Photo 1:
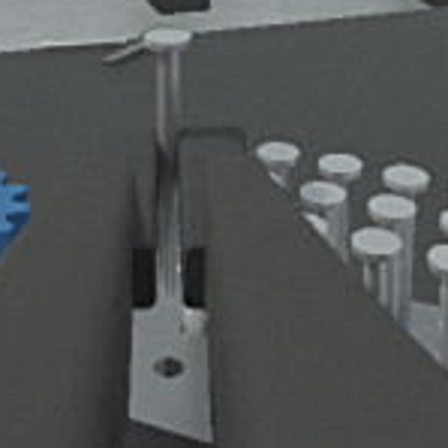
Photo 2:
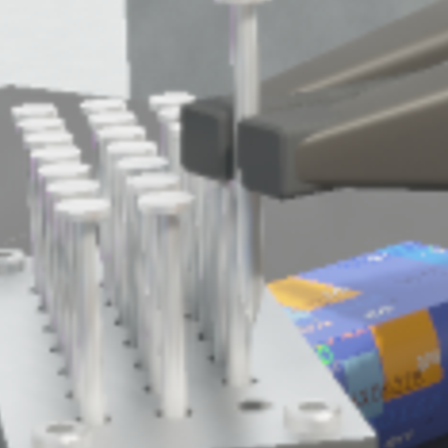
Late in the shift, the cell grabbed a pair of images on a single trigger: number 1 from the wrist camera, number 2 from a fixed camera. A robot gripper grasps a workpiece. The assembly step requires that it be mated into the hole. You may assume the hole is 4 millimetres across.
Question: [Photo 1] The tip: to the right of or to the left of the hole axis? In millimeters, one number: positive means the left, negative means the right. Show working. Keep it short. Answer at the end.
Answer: Tip at (169, 305), hole at (169, 367)
Gap along the axis ≈ 8.9 mm
Pushed straight in, it lands at (169, 367)
Its miss has a component of 0.7 px to the right
Scale that way ≈ 7.64 px/mm
Offset = 0.7 / 7.64 = 0.1 mm
Final answer: -0.1

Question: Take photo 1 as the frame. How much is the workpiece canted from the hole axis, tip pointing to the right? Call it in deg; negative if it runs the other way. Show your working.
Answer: Tip at (169, 305)
30 mm back along its center line: (168, 83)
If it were straight, that would be at (168, 83)
The difference has a component of 0.0 px to the left
At about 8.05 px/mm, that's 0.0 / 8.05 = 0.0 mm
Its upper end leans asin(0.0 / 30) = 0° that way
Final answer: 0
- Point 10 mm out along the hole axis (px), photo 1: (168, 297)
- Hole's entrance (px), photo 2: (254, 406)
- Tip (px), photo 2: (252, 327)
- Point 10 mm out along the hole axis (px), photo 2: (252, 318)
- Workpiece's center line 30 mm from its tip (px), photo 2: (244, 48)
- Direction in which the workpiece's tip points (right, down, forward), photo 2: [0.06, 0.94, 0.34]
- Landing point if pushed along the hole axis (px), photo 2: (254, 405)
